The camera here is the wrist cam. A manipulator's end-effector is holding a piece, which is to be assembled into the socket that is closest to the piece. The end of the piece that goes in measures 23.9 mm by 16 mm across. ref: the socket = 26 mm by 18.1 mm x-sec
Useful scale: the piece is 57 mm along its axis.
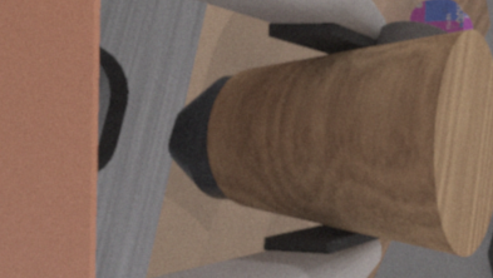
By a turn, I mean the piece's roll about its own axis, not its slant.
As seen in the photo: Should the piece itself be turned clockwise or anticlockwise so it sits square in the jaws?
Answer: Anticlockwise
